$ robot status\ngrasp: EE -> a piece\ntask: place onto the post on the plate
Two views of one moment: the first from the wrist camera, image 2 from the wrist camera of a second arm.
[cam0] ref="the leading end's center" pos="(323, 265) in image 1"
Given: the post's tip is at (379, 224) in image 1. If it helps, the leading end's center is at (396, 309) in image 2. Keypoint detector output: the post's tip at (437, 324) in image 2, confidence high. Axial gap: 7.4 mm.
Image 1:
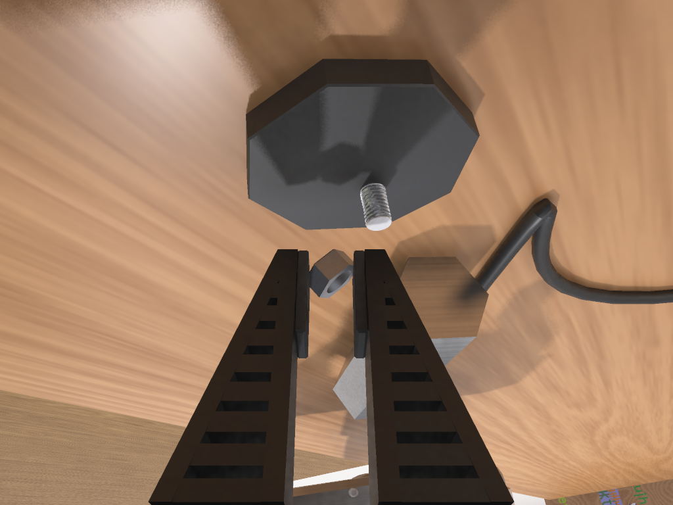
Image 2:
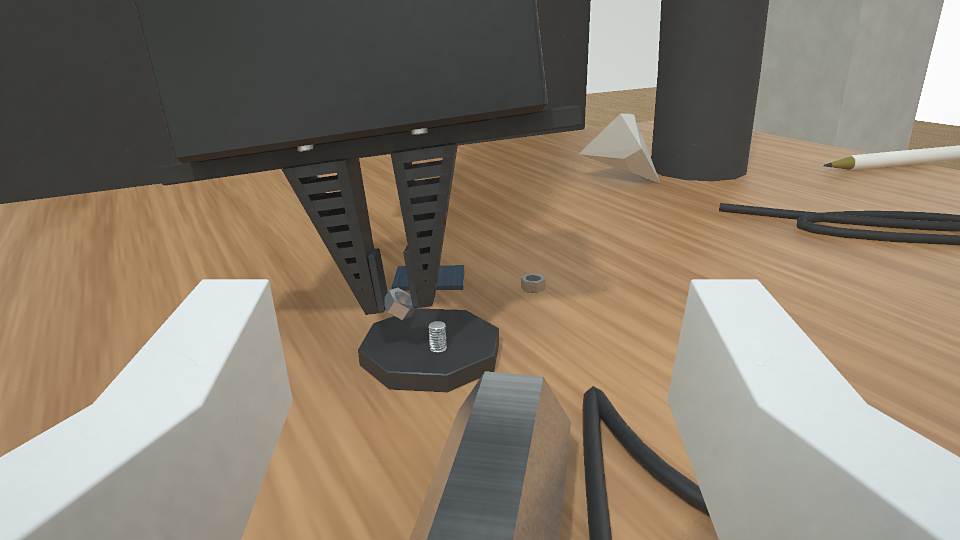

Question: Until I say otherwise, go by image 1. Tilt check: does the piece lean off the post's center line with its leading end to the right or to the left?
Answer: Left

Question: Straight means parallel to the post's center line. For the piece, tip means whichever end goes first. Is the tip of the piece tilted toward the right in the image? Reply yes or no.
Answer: no

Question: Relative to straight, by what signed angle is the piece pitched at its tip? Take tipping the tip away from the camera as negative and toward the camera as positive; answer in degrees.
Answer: +7.8°

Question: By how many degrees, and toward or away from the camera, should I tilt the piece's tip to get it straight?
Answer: 7.8 degrees, away from the camera.

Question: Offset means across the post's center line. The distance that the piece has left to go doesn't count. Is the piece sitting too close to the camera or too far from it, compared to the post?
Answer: Too far

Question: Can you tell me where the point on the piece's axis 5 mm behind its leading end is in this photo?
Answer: (338, 281)

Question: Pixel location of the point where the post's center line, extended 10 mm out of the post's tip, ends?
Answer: (386, 263)

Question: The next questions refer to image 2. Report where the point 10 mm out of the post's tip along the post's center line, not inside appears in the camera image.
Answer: (435, 298)

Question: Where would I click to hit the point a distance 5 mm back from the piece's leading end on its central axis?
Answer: (403, 298)

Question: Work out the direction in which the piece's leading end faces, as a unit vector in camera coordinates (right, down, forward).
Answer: [-0.54, 0.75, 0.37]

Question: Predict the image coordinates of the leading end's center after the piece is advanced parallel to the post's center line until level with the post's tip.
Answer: (397, 329)

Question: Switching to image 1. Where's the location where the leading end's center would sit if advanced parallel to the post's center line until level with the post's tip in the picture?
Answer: (319, 236)

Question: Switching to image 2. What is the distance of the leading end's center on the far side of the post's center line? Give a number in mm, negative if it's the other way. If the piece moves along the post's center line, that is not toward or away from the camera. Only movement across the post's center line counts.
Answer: -1.1

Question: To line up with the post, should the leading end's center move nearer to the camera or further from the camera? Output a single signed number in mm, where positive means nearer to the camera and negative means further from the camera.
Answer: -1.1
